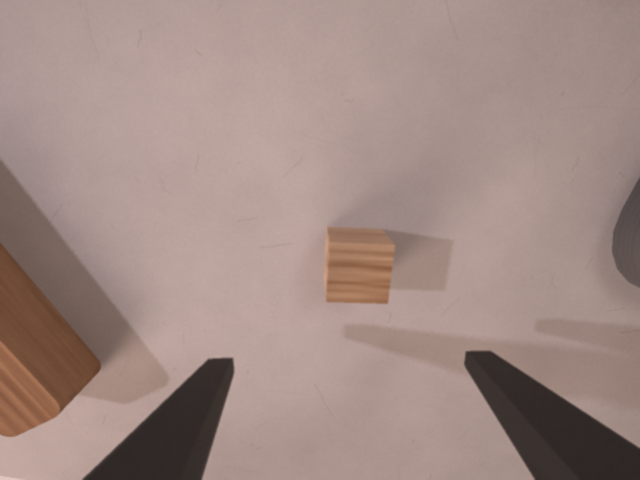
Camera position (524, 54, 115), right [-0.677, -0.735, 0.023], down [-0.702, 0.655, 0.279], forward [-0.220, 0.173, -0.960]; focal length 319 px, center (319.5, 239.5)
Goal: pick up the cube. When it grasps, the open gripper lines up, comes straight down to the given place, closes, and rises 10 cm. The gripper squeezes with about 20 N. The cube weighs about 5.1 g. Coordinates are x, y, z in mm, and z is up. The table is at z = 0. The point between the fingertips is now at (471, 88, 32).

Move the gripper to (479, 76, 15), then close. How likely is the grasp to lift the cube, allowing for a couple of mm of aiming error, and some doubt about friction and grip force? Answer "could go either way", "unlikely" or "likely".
likely

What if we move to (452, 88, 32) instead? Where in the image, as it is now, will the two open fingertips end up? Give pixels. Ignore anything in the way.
(278, 401) and (499, 394)

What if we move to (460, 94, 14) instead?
(255, 359) and (445, 353)

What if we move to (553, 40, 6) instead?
(162, 39) and (397, 36)
